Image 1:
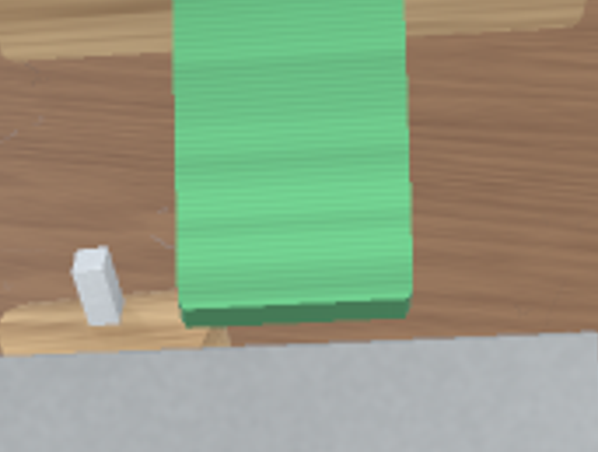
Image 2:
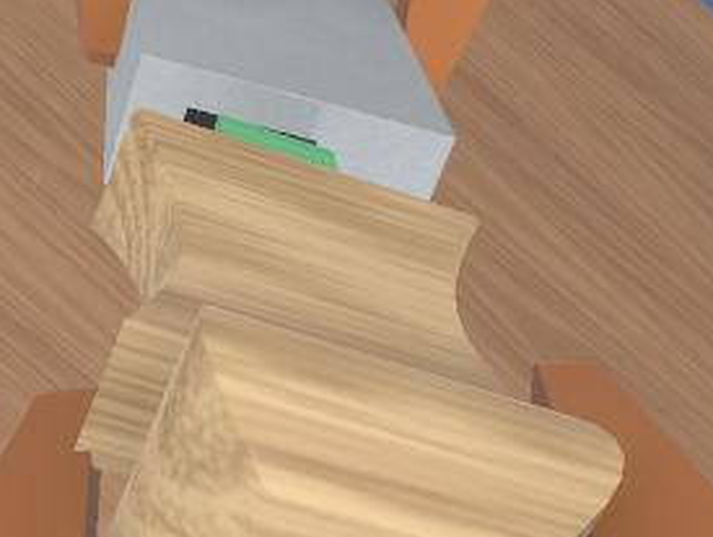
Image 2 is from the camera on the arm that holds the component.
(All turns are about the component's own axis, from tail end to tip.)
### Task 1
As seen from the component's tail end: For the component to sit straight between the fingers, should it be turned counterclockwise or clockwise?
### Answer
Counterclockwise
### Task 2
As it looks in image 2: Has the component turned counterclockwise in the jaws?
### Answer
No
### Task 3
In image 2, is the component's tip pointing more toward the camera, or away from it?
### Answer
Away
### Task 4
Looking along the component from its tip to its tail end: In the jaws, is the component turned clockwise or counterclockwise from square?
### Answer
Counterclockwise
